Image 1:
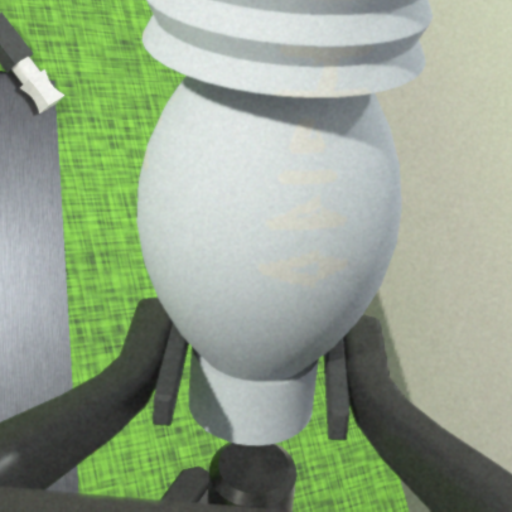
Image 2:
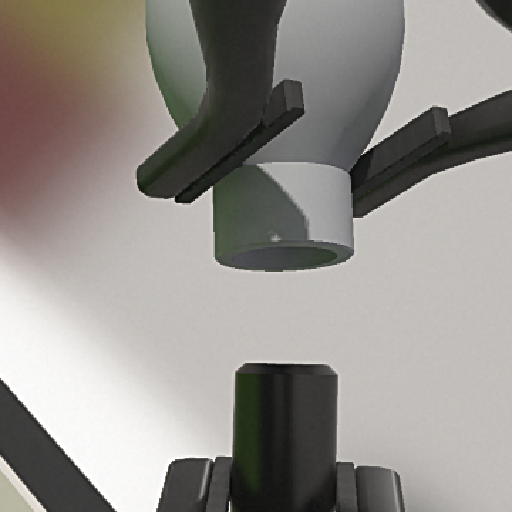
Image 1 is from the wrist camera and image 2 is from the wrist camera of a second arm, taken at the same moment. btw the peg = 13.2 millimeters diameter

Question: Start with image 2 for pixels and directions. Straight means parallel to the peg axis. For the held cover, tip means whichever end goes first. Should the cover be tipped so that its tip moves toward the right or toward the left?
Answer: Its tip should move toward the left.
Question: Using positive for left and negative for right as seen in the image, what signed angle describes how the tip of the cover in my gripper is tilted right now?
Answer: -3.7°
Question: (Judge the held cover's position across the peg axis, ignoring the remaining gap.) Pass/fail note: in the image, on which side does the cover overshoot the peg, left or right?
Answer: Left
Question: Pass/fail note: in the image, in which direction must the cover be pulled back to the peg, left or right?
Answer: Right
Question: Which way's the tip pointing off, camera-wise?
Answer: Toward the camera.
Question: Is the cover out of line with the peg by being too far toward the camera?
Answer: Yes
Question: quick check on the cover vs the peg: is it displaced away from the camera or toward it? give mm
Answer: toward the camera, 1.3 mm
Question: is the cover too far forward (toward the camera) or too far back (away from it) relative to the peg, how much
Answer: too far forward, 1.3 mm
